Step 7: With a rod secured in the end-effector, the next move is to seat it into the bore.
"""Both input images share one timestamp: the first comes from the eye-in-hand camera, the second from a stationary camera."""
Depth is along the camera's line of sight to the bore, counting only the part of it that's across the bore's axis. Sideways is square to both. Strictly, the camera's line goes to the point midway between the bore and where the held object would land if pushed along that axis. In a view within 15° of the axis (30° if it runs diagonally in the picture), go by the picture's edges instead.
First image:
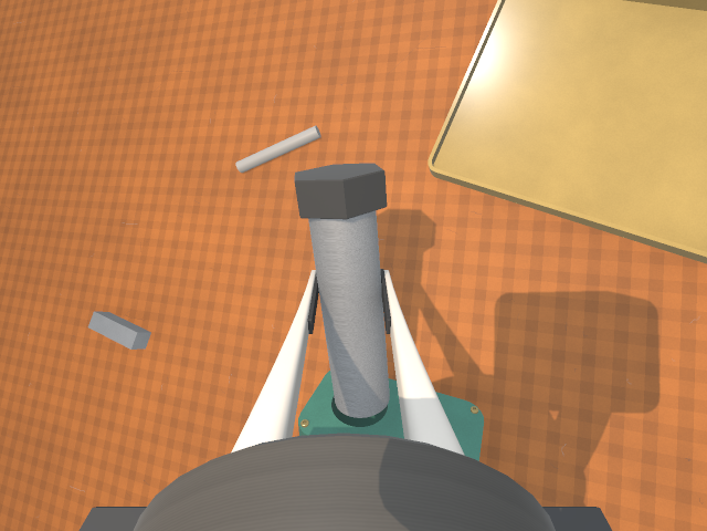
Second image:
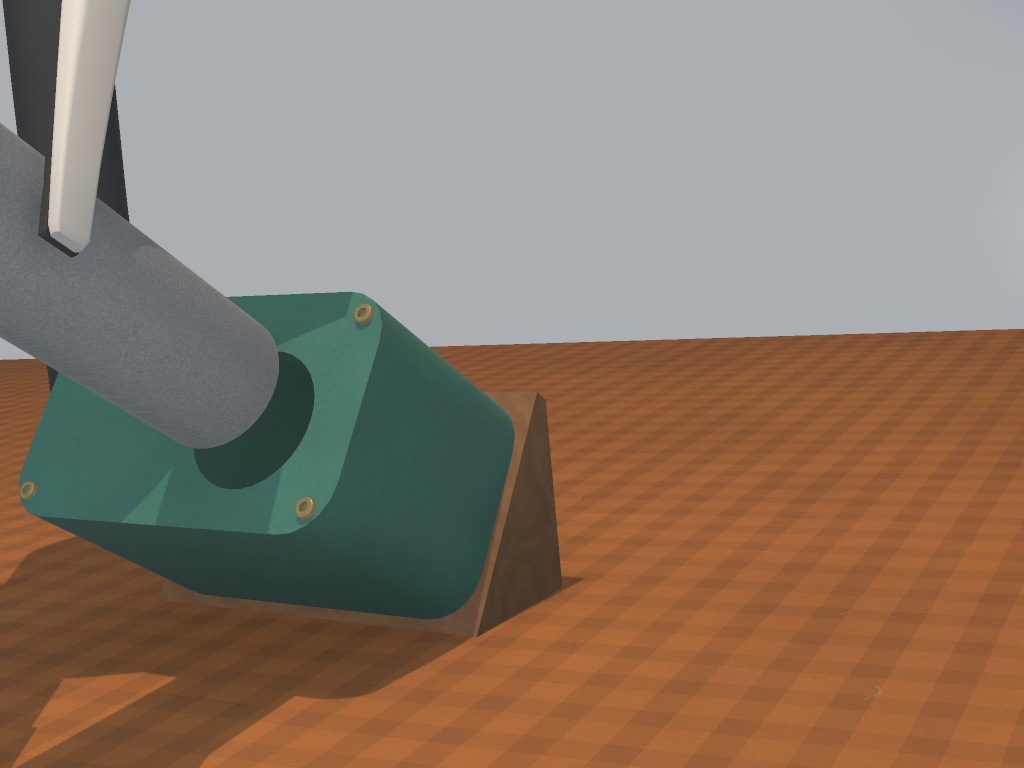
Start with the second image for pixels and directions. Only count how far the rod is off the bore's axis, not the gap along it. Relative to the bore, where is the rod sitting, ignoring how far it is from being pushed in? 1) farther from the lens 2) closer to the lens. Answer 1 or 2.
1

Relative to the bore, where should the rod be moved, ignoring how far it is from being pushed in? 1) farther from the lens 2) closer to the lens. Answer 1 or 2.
2

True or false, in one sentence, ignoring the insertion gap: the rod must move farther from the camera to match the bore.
False, it must not move farther from the camera.

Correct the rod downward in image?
Yes

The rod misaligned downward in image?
No

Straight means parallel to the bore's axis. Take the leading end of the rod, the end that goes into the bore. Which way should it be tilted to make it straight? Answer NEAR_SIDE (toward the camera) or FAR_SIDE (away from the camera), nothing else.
NEAR_SIDE

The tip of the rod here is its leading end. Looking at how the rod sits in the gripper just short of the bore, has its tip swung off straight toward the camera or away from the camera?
Its tip has swung 7° away from the camera.

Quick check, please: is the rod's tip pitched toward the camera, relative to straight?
No
